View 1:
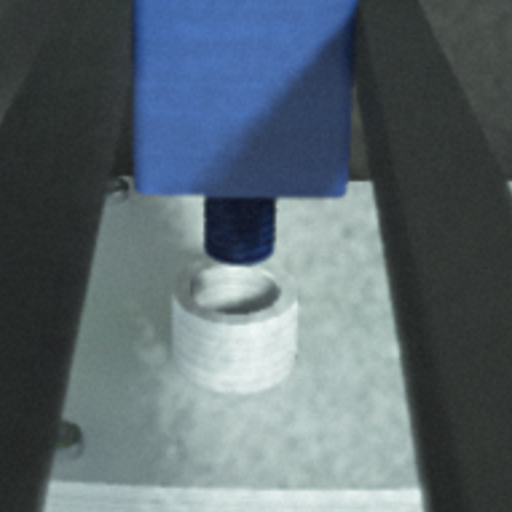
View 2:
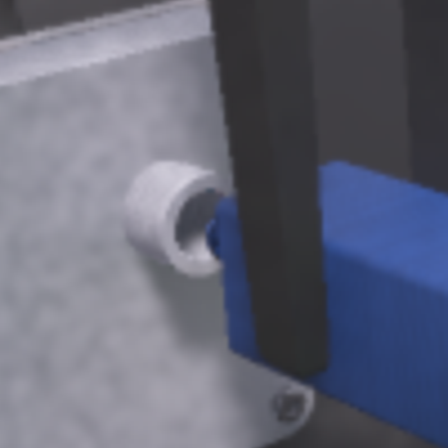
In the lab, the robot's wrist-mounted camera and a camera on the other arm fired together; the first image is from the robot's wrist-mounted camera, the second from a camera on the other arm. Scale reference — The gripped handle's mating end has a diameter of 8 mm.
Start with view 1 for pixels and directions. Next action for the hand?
It's lined up and straight, so guide it straight in.
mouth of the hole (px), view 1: [235, 288]
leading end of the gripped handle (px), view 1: [239, 249]
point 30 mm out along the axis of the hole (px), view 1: [241, 44]
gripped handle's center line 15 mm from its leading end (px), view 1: [241, 128]
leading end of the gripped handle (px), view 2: [228, 233]
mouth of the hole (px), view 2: [205, 225]
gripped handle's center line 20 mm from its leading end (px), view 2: [324, 270]
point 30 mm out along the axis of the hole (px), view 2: [349, 281]
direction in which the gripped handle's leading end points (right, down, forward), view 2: [-0.66, -0.25, 0.71]
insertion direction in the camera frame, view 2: [-0.66, -0.25, 0.71]
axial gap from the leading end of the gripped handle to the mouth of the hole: 5.5 mm
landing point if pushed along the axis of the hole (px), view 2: [203, 224]
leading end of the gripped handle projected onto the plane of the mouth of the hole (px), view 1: [238, 290]

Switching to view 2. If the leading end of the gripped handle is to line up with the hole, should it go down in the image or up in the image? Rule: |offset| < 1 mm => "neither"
neither

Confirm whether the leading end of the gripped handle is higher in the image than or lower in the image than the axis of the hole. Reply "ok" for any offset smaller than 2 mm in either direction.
ok
